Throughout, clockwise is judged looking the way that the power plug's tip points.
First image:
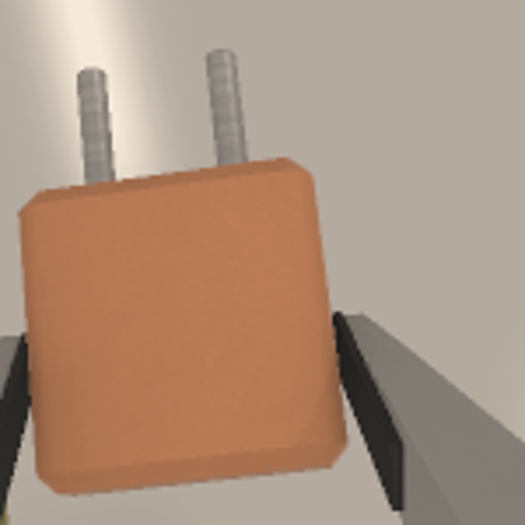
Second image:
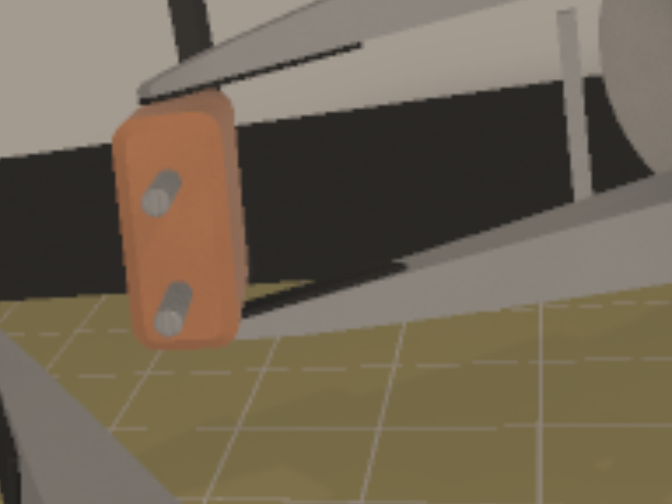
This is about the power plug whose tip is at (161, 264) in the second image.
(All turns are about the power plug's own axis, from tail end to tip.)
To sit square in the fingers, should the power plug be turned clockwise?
Yes
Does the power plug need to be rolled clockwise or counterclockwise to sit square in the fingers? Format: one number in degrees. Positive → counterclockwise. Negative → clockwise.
-7.1
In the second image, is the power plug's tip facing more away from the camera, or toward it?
Toward
